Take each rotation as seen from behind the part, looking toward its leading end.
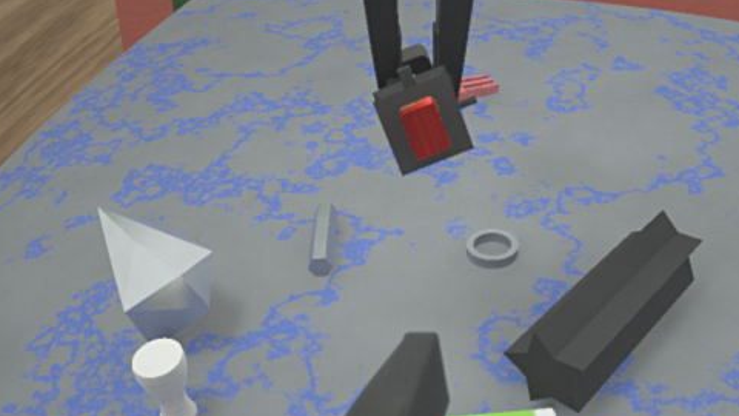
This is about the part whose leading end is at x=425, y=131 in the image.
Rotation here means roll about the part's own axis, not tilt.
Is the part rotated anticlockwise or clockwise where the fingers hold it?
clockwise
